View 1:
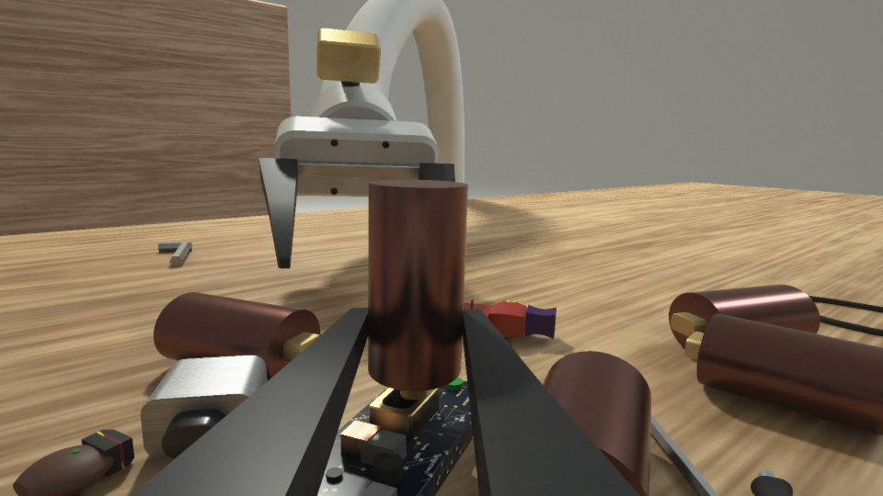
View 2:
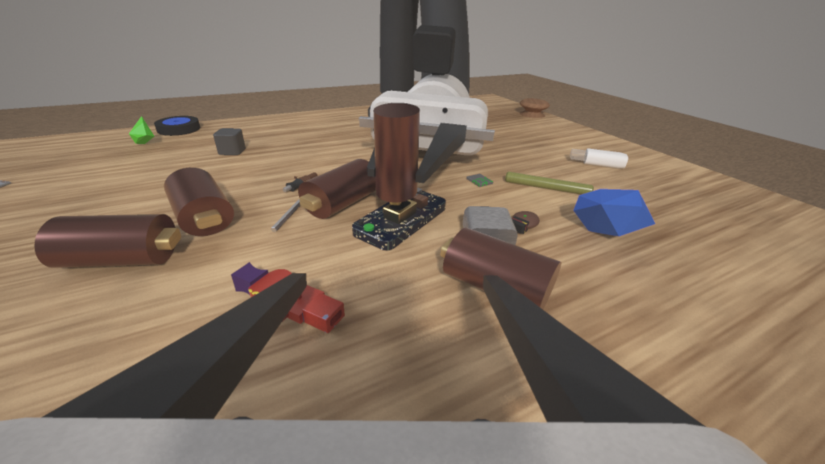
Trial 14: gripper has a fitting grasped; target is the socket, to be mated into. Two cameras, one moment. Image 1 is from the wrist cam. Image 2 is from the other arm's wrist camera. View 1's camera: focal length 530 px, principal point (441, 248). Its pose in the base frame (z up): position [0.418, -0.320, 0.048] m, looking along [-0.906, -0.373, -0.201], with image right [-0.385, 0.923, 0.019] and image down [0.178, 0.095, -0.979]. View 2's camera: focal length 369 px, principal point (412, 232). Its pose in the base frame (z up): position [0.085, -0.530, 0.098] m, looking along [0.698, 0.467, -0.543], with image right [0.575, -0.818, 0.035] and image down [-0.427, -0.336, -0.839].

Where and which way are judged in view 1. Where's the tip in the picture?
(414, 388)
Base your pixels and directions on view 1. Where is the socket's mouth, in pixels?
(405, 394)
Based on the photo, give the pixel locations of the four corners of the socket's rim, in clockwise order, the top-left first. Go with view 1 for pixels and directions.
(381, 403), (404, 382), (428, 387), (406, 409)
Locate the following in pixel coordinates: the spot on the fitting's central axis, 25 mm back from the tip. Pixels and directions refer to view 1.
(415, 313)
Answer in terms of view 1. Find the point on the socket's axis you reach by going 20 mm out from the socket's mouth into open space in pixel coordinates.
(405, 336)
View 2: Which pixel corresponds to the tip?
(396, 200)
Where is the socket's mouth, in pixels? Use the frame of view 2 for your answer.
(400, 204)
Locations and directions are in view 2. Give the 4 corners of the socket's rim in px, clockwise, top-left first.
(388, 207), (401, 199), (411, 202), (398, 211)
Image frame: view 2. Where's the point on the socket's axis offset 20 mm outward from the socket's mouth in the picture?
(400, 179)
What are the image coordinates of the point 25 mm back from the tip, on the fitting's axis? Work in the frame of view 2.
(396, 168)
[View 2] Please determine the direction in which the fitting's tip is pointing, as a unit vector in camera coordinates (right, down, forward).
[-0.02, 0.83, 0.55]
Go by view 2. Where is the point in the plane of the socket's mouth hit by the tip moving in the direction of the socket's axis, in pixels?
(396, 203)
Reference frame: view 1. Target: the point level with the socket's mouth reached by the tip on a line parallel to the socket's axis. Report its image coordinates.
(414, 396)
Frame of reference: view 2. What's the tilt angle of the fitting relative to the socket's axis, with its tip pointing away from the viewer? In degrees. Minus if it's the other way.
1
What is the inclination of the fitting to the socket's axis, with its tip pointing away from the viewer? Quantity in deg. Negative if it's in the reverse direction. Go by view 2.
1
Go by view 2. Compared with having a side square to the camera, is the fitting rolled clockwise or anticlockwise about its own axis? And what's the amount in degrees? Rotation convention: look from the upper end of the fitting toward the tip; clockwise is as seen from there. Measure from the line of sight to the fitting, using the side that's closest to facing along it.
14 degrees clockwise
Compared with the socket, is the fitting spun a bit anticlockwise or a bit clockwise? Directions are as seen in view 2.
anticlockwise
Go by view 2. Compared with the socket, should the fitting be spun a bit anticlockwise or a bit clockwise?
clockwise
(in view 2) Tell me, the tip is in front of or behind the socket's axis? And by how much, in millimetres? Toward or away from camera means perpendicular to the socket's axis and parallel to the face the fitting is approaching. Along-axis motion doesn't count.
2 mm behind
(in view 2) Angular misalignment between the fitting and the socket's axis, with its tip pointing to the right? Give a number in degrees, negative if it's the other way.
1
